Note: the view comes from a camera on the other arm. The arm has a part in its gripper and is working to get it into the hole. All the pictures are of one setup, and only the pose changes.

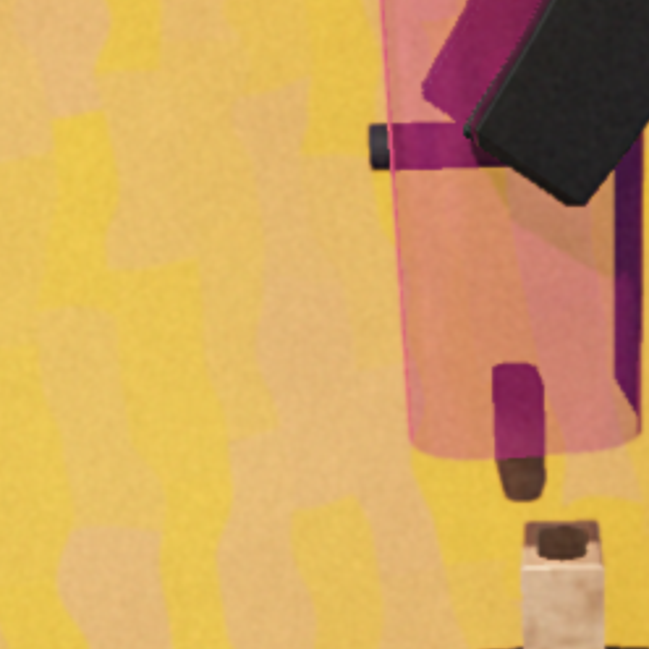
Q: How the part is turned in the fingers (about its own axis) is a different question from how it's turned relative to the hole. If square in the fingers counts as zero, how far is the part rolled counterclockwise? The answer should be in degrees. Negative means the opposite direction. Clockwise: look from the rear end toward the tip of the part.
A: -4
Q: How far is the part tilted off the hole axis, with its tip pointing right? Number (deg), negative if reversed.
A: 0
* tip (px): [520, 486]

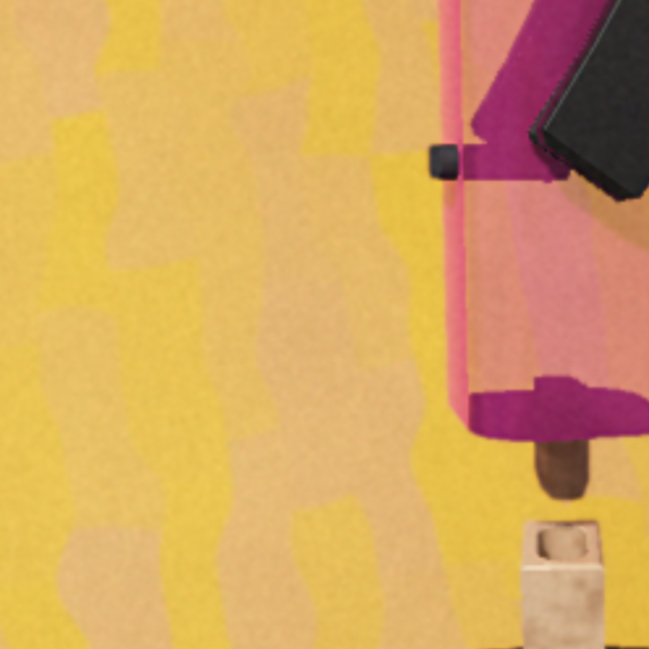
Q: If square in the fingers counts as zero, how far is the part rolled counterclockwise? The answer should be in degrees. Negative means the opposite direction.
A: 0
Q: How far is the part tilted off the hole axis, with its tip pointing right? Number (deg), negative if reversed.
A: -1
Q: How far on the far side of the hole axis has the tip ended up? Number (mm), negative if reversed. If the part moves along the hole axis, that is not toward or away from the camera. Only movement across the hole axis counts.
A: +6
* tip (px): [561, 490]

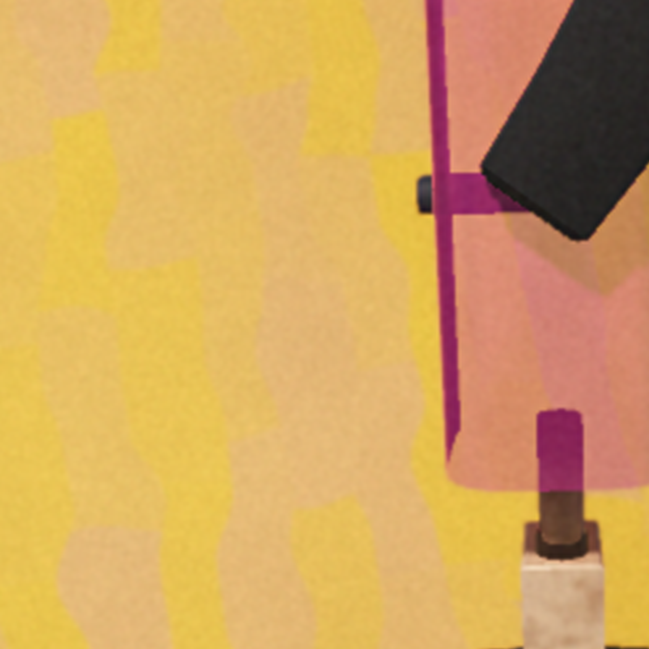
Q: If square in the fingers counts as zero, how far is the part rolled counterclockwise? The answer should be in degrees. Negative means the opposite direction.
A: 0
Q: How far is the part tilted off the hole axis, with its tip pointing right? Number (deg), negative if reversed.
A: 0
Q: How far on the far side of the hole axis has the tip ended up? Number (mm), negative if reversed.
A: 0
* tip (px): [561, 530]

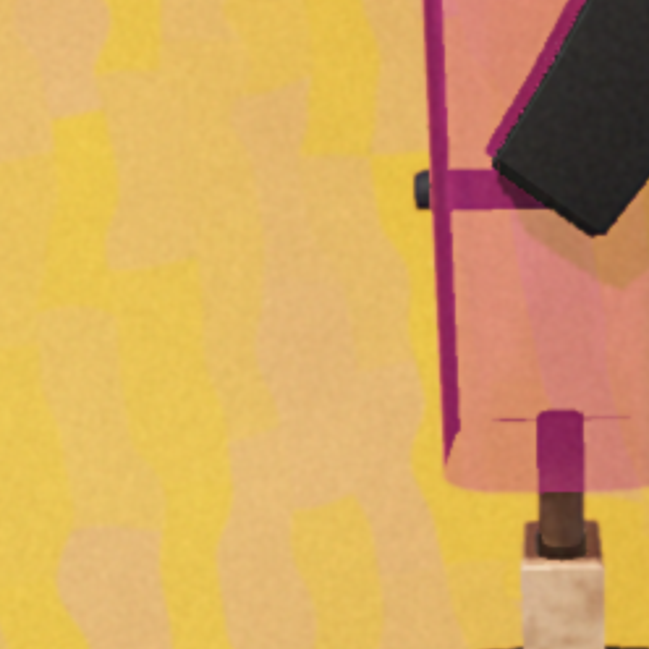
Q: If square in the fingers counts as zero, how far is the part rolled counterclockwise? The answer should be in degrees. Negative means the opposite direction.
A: -4
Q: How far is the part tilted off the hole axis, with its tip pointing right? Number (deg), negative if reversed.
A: 0
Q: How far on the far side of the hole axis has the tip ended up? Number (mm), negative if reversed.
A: -2
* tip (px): [562, 532]

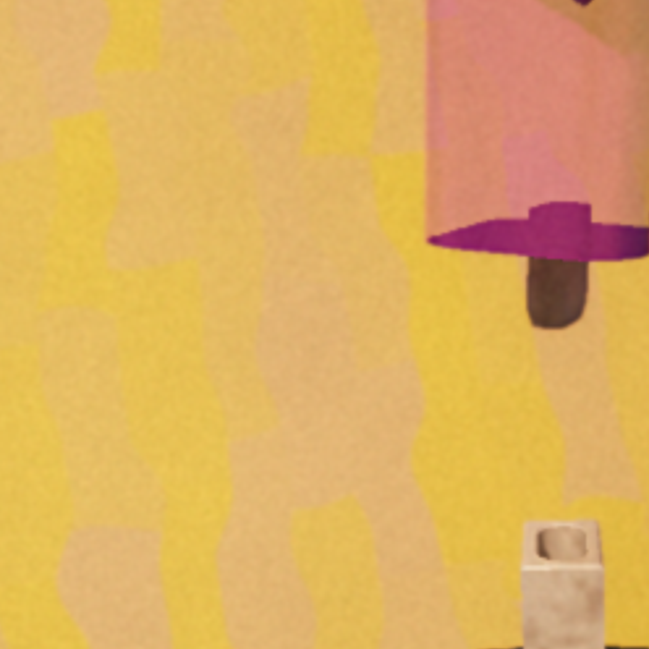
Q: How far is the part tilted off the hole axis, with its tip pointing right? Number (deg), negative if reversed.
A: -3
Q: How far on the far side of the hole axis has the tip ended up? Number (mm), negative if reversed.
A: +5
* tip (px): [556, 321]
